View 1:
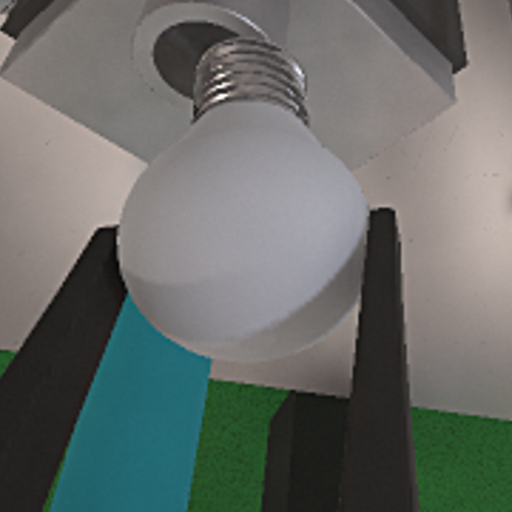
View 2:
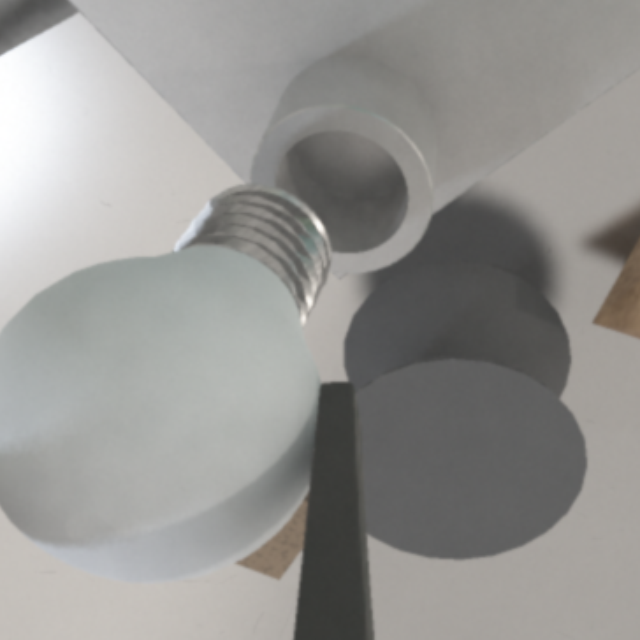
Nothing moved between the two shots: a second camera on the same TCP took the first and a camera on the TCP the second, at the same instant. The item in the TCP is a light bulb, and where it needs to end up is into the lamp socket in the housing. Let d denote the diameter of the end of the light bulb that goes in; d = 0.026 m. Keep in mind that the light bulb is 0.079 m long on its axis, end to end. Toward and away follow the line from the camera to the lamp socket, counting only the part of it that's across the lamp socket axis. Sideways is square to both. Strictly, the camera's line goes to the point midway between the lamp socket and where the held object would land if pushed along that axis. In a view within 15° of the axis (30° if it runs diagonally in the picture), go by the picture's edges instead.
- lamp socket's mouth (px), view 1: (209, 65)
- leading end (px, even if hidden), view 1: (252, 79)
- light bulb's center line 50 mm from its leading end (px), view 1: (254, 223)
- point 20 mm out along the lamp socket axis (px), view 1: (196, 114)
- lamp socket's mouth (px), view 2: (342, 194)
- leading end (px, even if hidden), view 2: (267, 242)
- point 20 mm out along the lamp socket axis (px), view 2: (331, 240)
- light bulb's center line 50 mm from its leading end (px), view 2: (174, 398)
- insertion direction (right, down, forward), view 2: [-0.06, -0.61, 0.79]
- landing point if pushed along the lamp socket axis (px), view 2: (278, 214)
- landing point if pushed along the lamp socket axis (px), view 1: (257, 49)
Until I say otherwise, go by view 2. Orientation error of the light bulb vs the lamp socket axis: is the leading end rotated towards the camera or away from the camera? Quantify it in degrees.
towards, 3 degrees
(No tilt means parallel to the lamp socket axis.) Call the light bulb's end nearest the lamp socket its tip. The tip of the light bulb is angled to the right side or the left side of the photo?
It is angled to the right side.
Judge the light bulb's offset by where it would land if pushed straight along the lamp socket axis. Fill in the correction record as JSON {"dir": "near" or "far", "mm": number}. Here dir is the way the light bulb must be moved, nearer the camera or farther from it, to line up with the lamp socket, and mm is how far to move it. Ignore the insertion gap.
{"dir": "near", "mm": 8.9}
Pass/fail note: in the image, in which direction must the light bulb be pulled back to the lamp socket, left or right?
Right
